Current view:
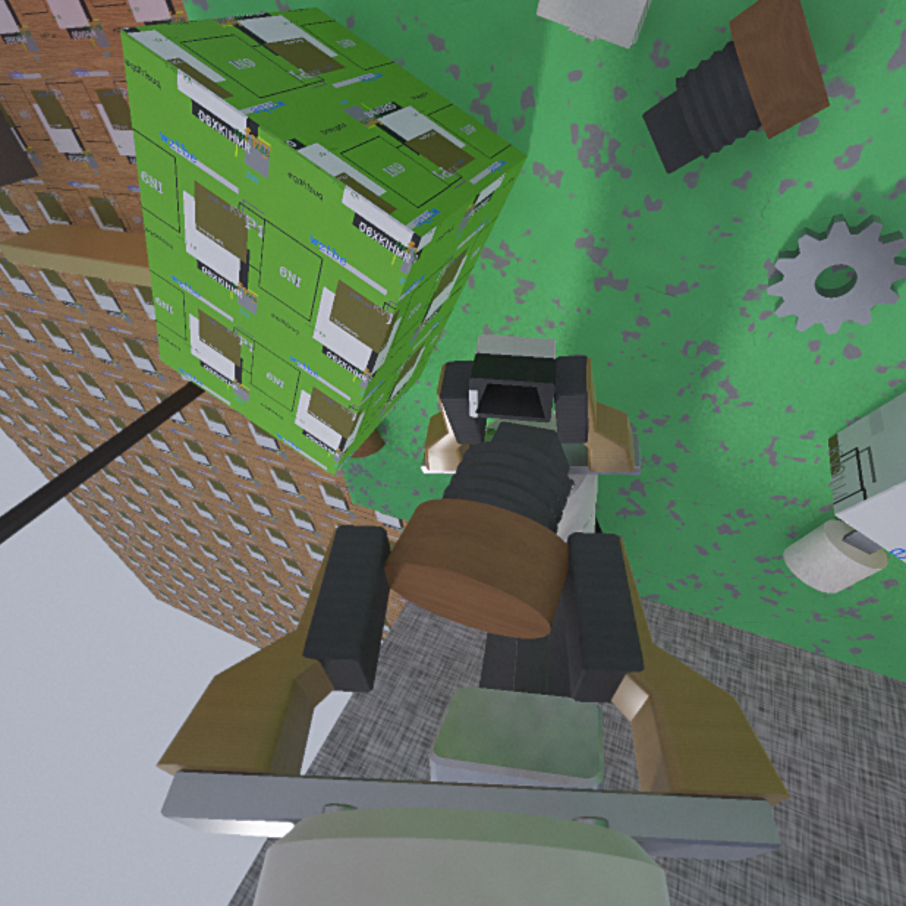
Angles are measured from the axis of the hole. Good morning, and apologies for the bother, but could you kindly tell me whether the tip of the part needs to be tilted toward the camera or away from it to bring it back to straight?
Away

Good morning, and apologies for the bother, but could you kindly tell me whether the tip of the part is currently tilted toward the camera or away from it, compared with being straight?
Toward

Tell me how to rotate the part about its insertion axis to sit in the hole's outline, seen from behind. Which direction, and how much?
Clockwise, 6 degrees

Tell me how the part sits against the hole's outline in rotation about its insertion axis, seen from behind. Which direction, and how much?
Counterclockwise, 6 degrees

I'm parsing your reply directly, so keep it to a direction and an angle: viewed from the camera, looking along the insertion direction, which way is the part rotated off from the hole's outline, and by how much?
counterclockwise 6°

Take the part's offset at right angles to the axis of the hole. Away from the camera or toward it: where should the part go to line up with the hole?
Away from it

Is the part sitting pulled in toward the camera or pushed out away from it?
Pulled in toward the camera, 8.3 mm.

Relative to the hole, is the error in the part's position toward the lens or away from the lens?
Toward the lens

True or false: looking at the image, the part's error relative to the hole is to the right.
True

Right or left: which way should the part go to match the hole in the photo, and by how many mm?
Left, 6.4 mm

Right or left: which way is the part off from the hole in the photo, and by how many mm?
Right, 6.4 mm

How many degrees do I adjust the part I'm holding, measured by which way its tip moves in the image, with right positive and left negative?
-14°

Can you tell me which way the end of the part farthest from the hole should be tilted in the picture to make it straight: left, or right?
Right
